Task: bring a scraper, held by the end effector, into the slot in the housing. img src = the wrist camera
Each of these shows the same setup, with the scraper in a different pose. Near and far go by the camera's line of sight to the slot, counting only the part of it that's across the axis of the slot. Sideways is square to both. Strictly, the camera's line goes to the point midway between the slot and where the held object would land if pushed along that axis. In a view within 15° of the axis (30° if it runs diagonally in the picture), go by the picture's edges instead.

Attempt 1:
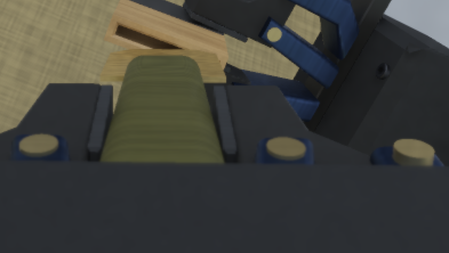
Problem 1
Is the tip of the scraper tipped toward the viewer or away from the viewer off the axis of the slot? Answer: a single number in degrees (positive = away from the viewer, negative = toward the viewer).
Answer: 7
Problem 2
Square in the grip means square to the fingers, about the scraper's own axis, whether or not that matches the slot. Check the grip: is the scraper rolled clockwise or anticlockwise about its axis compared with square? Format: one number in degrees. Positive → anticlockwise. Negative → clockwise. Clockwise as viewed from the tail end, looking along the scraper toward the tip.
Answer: 0
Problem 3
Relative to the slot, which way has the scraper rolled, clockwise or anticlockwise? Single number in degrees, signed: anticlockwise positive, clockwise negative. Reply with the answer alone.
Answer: 20
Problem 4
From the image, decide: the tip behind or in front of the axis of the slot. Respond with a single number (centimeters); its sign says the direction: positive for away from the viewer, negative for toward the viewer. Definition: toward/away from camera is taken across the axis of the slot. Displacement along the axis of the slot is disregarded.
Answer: 0.0
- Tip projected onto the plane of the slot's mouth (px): (163,47)

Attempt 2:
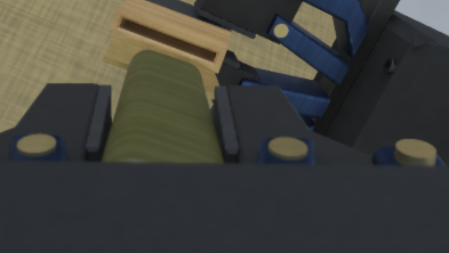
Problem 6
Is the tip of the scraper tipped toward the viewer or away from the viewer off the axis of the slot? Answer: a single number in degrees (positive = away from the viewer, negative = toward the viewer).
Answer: 8
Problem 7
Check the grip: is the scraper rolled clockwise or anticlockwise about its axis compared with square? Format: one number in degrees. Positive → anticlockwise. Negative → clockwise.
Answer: -18
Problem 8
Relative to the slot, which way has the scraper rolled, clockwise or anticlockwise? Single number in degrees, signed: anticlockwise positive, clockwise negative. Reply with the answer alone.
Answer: 0
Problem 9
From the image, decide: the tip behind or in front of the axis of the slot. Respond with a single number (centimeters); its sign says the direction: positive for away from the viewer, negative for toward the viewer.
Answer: 0.0
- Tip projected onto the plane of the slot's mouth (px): (169,40)

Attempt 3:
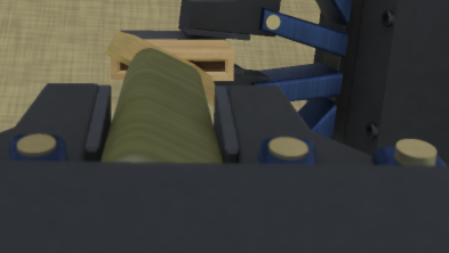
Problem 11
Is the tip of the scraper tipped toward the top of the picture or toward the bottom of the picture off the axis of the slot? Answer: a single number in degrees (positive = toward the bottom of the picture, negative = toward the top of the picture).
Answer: 0
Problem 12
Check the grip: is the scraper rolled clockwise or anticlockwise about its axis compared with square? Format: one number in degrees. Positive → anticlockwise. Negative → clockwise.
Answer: -25
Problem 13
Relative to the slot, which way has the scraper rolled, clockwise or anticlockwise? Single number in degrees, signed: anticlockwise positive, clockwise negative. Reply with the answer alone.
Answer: -25
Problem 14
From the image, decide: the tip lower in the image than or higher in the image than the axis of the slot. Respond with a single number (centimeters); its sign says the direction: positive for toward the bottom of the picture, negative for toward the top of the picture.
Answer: -0.5
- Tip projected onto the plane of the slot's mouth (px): (163,48)

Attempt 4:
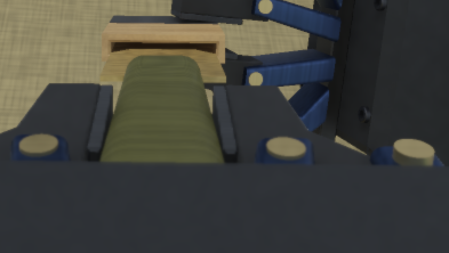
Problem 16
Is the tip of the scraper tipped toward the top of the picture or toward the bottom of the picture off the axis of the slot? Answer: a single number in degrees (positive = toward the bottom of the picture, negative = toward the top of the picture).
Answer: 0
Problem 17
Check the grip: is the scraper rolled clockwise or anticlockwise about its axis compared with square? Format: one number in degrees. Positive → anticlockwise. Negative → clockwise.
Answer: 0
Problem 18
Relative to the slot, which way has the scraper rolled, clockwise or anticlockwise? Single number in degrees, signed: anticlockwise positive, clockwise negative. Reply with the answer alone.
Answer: 0
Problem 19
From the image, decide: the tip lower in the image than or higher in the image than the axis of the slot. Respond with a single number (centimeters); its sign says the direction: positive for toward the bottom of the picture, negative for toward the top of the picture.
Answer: 0.0
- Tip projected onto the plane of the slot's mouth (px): (163,48)

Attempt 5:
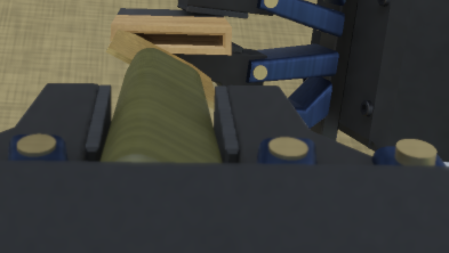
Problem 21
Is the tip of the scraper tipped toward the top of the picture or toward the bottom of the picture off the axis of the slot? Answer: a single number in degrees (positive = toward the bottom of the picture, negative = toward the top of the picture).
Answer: 0
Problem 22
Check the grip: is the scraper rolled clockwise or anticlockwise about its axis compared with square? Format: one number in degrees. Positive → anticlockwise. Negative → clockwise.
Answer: -28
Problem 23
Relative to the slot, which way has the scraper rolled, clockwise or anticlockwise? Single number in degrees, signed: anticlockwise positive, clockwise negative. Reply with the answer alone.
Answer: -27
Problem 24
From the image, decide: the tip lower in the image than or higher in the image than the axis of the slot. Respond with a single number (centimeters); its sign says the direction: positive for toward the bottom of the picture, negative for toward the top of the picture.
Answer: 0.2
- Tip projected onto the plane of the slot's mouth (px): (163,46)

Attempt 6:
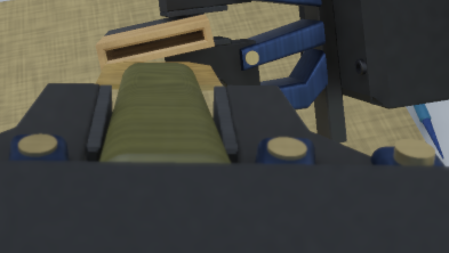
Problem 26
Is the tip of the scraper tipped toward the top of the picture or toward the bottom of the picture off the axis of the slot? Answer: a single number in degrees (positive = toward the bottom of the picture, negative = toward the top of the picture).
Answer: 0
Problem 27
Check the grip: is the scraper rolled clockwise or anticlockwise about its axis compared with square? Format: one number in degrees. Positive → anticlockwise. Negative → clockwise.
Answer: 0
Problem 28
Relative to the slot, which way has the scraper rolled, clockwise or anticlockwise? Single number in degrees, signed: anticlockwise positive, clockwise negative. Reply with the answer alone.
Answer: -13
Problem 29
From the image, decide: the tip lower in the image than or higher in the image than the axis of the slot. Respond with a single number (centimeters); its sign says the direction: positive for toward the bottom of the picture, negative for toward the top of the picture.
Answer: 0.3
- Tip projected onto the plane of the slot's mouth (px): (158,55)

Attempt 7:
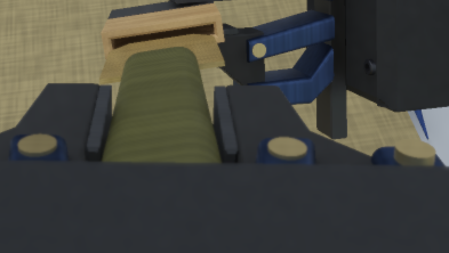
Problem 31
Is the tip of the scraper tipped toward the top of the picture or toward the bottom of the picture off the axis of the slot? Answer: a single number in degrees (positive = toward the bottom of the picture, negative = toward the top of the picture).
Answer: 0
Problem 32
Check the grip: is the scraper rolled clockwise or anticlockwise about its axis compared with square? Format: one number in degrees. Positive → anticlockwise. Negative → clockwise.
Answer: 9
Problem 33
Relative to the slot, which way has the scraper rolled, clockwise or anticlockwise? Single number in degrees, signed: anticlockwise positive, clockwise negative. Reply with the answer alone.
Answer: 0
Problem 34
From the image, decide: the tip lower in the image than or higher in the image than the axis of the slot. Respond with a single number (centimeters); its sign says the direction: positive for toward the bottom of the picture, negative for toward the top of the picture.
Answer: -0.1
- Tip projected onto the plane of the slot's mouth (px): (161,35)

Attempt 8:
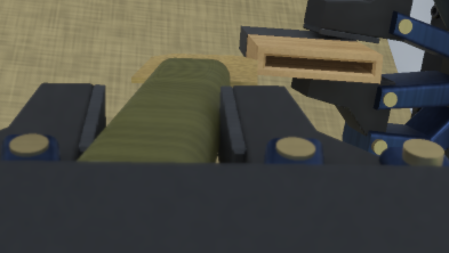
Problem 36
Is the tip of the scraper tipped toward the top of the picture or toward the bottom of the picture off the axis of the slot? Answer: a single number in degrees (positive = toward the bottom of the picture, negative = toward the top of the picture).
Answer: 1
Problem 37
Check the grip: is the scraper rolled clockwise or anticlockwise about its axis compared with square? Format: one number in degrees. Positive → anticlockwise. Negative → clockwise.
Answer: 0
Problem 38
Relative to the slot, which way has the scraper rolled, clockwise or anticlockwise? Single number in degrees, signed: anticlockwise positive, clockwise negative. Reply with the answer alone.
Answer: 3
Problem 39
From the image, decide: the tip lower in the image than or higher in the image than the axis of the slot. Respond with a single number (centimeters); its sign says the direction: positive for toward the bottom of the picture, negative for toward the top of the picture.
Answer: -0.3
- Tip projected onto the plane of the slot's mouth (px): (206,54)
